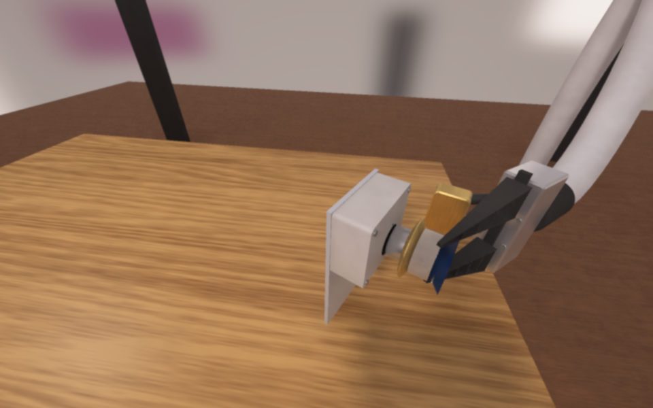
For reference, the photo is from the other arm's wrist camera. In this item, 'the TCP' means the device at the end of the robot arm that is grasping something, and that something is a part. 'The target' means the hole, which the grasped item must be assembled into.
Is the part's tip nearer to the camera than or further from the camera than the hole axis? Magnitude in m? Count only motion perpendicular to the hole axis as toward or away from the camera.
Hard to tell from this view: probably between 0.010 m nearer and 0.009 m further. I'd look again from closer, or from another side.
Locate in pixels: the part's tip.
(392, 239)
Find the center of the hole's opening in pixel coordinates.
(389, 239)
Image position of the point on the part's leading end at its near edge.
(389, 238)
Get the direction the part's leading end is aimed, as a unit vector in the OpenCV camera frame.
[-0.83, -0.35, 0.44]
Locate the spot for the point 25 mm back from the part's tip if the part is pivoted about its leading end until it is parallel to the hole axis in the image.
(418, 250)
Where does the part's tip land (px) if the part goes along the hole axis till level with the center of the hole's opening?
(390, 238)
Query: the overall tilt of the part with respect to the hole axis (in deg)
0.0 deg
